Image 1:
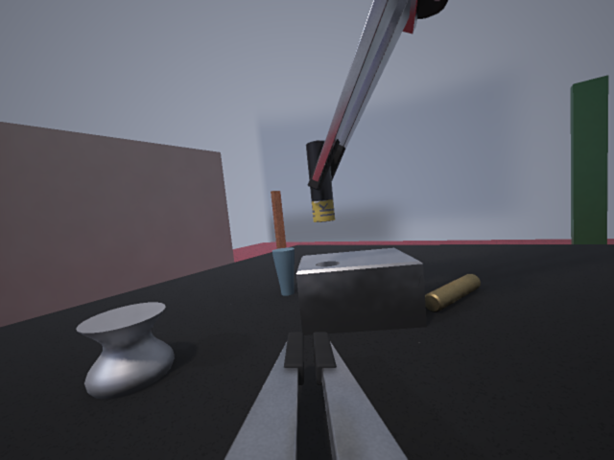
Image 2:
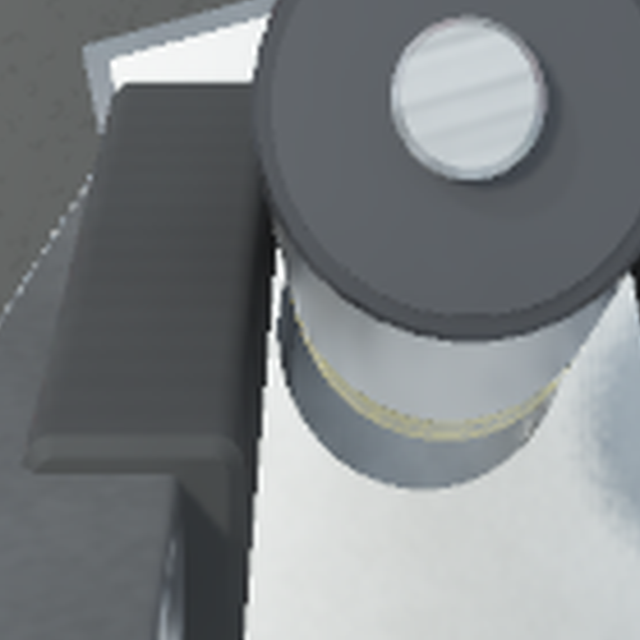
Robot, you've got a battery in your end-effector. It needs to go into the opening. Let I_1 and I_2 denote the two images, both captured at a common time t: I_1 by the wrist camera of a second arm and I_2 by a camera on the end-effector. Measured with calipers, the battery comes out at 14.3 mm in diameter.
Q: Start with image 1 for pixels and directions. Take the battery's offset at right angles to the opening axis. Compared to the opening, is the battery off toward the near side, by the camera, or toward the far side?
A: Toward the far side, 0.6 mm.
